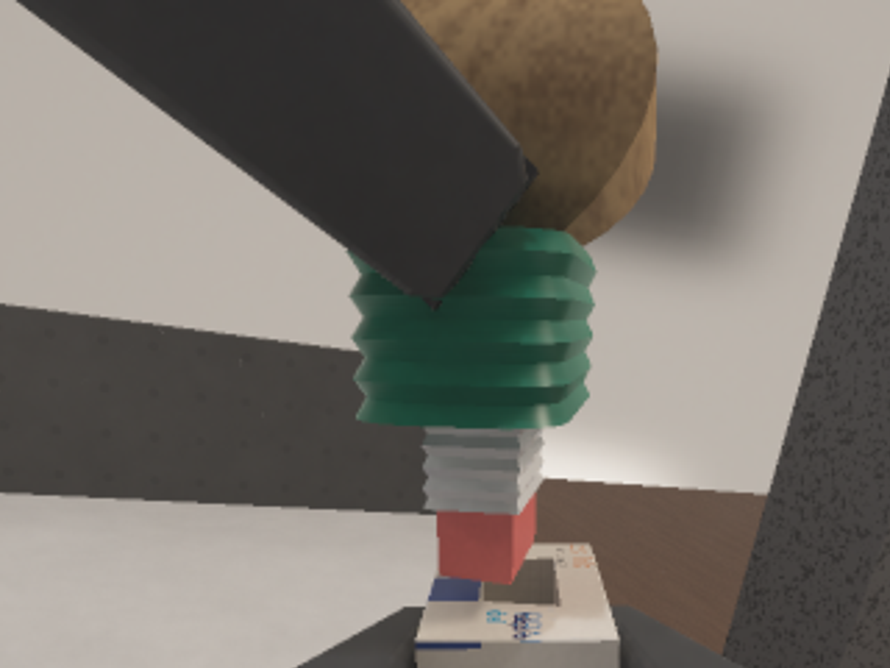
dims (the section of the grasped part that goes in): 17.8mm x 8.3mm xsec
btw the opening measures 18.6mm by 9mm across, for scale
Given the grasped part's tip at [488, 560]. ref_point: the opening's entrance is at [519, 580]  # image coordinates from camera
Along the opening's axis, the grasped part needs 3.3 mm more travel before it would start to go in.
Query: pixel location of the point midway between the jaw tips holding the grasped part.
[506, 257]
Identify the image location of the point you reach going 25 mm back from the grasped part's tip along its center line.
[490, 322]
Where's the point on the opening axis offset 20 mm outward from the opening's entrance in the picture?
[518, 404]
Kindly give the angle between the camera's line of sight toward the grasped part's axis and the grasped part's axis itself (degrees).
74
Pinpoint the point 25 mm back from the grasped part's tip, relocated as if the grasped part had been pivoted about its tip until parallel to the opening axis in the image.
[483, 322]
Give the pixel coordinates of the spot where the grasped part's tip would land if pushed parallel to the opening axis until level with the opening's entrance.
[488, 588]
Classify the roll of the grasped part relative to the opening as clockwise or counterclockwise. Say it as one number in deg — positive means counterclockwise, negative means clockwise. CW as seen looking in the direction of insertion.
-9
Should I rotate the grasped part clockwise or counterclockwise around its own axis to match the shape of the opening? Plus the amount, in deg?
9° counterclockwise
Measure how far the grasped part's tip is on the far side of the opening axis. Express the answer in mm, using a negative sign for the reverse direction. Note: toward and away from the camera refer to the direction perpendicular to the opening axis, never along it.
-3
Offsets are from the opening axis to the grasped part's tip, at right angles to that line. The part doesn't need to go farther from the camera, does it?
Yes, it does.
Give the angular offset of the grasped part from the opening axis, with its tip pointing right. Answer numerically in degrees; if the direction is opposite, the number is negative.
-1
